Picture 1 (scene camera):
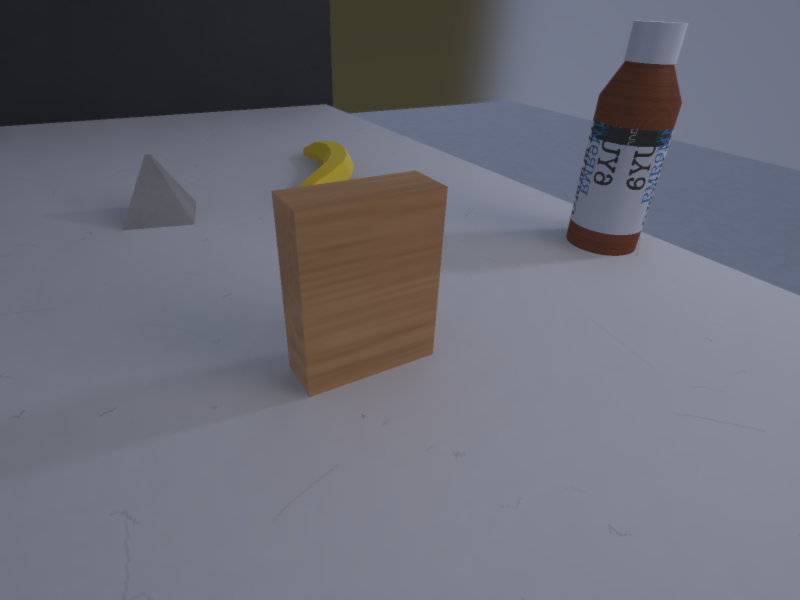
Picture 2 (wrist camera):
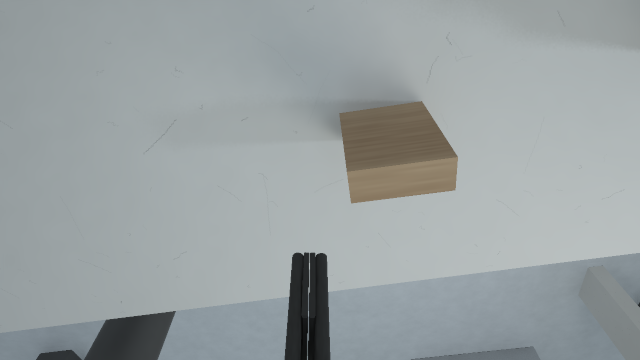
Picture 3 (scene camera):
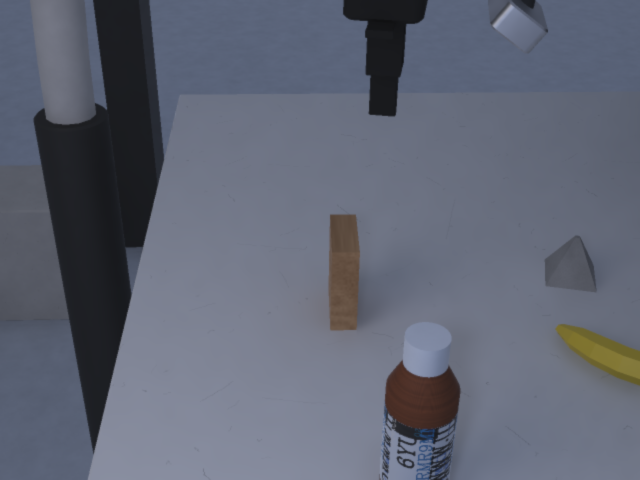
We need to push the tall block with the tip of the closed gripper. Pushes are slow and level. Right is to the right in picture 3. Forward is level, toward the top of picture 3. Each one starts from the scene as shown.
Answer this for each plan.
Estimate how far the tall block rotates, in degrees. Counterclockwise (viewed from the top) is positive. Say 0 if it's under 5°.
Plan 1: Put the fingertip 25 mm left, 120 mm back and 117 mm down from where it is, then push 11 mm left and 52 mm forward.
-11
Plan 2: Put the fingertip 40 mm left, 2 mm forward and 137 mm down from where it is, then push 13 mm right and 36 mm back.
-17
